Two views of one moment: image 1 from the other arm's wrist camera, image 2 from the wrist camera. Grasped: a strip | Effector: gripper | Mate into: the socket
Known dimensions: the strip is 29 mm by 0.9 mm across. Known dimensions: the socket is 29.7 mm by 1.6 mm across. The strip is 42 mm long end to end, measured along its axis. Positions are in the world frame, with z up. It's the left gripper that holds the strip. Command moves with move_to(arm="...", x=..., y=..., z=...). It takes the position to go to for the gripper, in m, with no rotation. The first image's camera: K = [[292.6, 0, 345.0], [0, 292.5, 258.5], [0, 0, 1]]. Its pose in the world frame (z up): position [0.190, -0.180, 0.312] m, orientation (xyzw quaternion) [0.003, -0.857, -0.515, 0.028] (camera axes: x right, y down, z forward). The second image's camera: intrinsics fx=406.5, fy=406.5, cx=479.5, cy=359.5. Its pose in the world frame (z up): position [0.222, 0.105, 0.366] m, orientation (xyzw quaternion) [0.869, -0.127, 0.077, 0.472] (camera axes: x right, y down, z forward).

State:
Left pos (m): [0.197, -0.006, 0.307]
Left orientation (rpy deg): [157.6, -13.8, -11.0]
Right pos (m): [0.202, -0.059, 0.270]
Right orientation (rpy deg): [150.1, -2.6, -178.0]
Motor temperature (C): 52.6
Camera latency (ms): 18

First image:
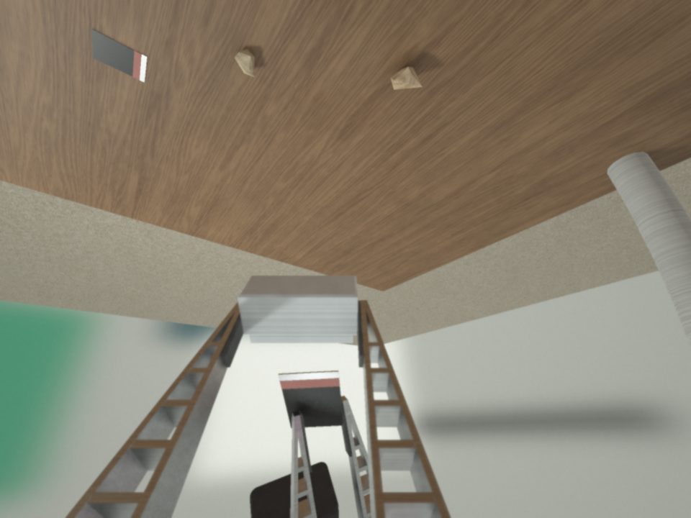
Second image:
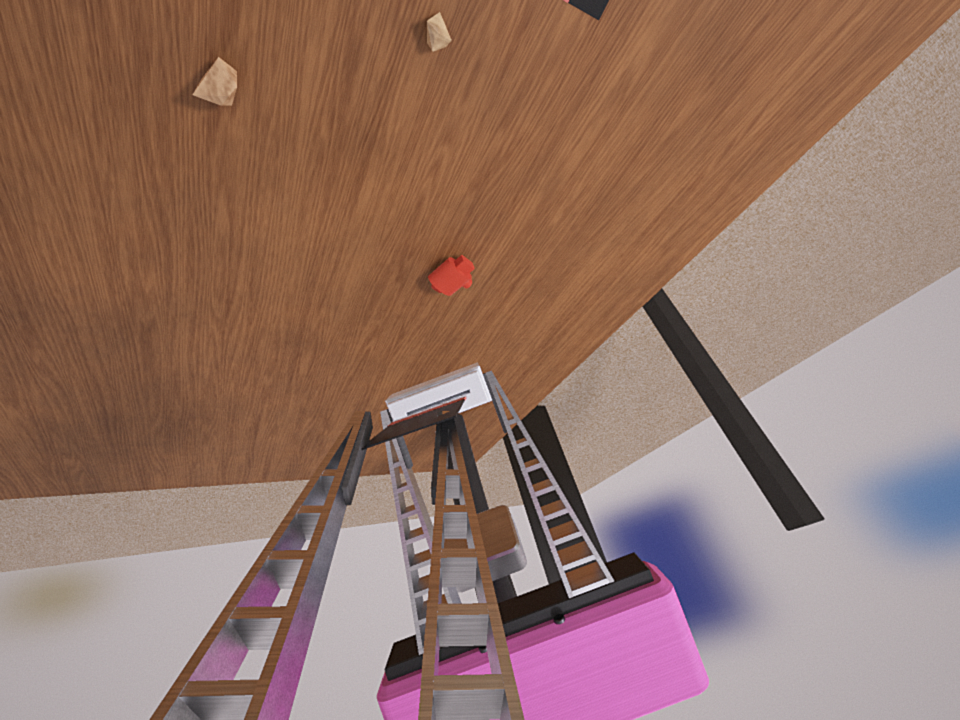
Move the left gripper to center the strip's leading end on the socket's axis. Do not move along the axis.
move_to(arm="left", x=0.197, y=-0.008, z=0.309)

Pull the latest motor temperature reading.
52.6 C
